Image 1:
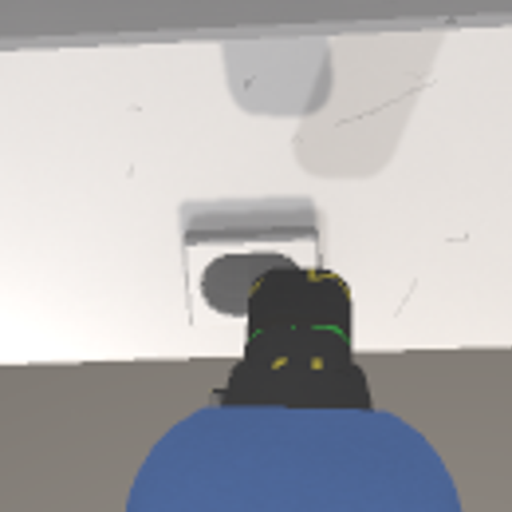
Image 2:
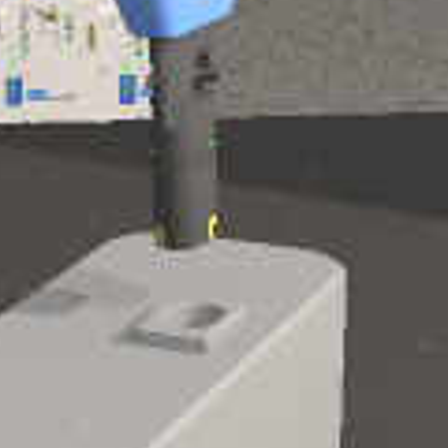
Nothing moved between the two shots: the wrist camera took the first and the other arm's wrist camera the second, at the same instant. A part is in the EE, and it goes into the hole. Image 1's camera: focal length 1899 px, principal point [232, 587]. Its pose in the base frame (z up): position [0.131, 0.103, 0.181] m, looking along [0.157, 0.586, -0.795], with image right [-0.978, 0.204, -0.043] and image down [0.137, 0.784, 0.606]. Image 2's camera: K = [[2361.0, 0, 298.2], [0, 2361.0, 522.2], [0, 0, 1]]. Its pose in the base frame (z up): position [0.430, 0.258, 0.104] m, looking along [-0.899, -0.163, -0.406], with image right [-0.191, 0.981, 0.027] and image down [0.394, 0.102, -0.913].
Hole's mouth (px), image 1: [252, 284]
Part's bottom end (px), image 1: [300, 296]
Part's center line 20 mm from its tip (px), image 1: [297, 397]
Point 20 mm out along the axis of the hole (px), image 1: [245, 386]
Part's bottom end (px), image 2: [186, 239]
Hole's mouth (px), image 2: [191, 315]
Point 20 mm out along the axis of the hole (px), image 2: [193, 160]
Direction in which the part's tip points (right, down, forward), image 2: [0.01, 0.92, 0.39]
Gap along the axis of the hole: 8.1 mm
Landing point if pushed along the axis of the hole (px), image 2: [185, 300]
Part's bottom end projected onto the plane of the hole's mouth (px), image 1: [301, 257]

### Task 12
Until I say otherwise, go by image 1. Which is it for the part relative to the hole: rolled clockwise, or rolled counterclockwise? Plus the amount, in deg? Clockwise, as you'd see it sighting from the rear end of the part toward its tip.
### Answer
Clockwise, 4°

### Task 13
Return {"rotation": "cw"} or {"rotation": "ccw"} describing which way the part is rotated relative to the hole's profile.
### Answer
{"rotation": "cw"}

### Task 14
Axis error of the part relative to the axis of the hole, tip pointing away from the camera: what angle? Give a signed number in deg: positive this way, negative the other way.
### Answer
+2

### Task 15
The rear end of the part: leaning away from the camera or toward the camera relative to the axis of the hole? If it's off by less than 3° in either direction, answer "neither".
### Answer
neither

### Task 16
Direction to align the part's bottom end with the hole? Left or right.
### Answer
Left

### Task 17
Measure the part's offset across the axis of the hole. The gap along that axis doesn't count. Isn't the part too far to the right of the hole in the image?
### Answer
Yes

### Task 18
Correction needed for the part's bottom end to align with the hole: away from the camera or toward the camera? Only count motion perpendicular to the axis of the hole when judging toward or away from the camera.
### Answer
Away
